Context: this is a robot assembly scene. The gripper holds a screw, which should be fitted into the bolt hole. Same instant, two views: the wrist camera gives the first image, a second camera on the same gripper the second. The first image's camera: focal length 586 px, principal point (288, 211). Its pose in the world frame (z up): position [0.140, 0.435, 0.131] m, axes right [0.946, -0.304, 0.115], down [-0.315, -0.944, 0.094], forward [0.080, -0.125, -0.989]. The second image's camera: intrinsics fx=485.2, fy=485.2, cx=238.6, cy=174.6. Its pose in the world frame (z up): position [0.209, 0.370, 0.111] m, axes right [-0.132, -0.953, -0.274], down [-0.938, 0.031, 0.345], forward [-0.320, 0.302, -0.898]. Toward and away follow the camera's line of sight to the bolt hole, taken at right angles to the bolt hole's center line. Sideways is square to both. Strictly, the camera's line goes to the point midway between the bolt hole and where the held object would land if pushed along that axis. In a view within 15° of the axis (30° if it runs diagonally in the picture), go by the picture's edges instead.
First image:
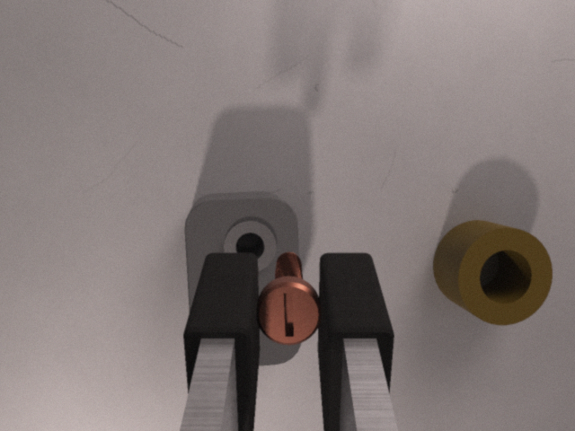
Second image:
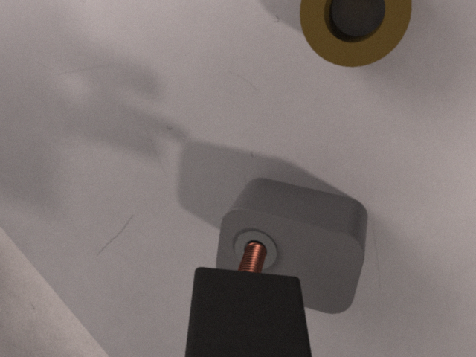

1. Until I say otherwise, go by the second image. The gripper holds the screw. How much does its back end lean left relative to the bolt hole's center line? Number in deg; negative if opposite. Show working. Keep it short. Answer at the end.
Tip at (256, 251)
10 mm back along its center line: (248, 274)
If it were straight, that would be at (246, 270)
The difference has a component of 3.6 px right
At about 3.97 px/mm, that's 3.6 / 3.97 = 0.9 mm
Its back end leans asin(0.9 / 10) = 5° that way, so its tip points left
=> -5
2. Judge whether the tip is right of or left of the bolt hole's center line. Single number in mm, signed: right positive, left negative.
+0.2
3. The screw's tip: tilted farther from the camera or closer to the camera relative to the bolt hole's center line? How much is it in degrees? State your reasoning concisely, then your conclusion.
If it were straight, the screw would be seen about 33° from end-on
It's seen about 39° from end-on
Its back end leans 39 - 33 = 6° farther from the camera, so its tip points closer to the camera
=> closer, 6°
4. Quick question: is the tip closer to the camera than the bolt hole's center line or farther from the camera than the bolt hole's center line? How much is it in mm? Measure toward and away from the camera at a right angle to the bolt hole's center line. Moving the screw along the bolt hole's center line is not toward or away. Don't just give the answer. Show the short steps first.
Tip at (256, 251), bolt hole at (255, 250)
Gap along the axis ≈ 13.3 mm
Pushed straight in, it lands at (266, 229)
Its miss has a component of 24.3 px closer to the camera
Scale that way ≈ 2.87 px/mm
Offset = 24.3 / 2.87 = 8.5 mm
=> closer, 8.5 mm
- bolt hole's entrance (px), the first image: (250, 247)
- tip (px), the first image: (288, 263)
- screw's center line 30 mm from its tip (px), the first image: (288, 305)
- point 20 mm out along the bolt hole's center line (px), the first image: (254, 261)
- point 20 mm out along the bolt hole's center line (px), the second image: (237, 287)
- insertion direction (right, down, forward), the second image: [0.27, -0.35, 0.90]
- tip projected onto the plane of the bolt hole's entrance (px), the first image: (282, 254)
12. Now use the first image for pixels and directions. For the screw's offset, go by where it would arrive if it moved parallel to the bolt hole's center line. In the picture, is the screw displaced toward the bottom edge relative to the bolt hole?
Yes
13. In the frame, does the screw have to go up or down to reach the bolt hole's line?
It has to go up in the frame.
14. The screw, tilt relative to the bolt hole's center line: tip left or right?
right
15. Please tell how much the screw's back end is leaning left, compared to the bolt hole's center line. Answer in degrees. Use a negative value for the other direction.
+7
